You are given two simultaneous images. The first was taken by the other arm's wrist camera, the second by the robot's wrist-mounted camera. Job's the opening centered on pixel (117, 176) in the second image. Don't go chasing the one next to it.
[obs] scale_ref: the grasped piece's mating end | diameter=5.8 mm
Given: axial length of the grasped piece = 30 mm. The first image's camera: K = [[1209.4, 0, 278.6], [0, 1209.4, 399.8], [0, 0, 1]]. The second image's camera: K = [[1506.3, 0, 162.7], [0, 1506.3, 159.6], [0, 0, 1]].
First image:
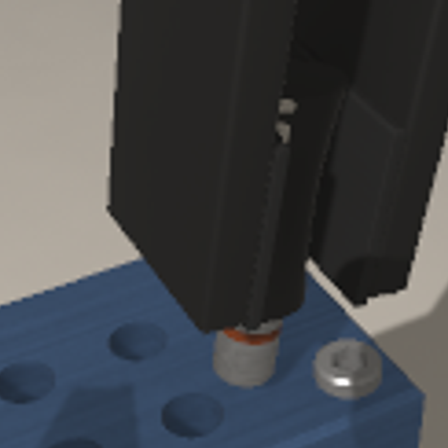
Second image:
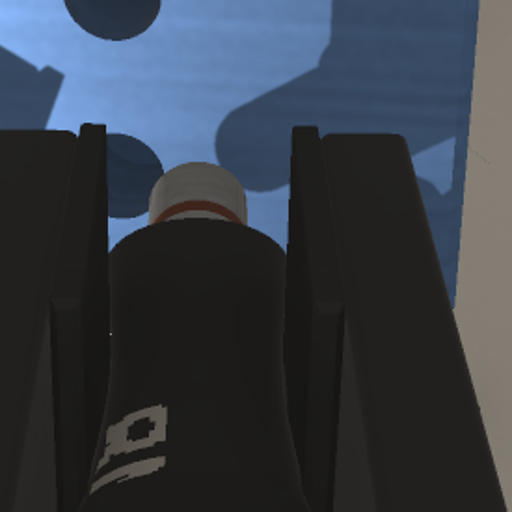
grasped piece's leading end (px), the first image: (242, 368)
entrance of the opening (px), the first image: (192, 415)
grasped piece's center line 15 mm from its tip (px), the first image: (264, 234)
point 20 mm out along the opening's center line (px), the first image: (181, 245)
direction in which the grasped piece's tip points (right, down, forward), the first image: [-0.15, 0.76, 0.64]
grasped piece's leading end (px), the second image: (198, 203)
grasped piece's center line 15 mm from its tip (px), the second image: (196, 341)
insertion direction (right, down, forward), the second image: [0.19, -0.44, 0.88]
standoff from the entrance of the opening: 0.003 m
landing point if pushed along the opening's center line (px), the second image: (206, 178)
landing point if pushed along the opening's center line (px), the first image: (243, 392)
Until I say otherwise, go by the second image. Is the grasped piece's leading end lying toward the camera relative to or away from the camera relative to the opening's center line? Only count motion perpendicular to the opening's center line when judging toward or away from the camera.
toward
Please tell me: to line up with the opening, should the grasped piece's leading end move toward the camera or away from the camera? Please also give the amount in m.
0.002 m away
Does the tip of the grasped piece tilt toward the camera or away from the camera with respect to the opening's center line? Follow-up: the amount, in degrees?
3 deg away
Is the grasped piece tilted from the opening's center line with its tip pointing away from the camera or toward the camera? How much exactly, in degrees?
3 deg away
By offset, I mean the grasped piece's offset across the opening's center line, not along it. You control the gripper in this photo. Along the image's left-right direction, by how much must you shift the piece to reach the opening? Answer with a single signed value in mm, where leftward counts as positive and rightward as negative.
+5 mm
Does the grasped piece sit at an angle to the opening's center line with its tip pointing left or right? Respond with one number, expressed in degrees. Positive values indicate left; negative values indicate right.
9
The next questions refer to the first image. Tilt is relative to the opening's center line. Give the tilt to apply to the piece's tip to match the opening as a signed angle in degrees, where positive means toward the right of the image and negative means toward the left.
+8°
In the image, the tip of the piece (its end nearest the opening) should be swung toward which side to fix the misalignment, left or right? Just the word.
right
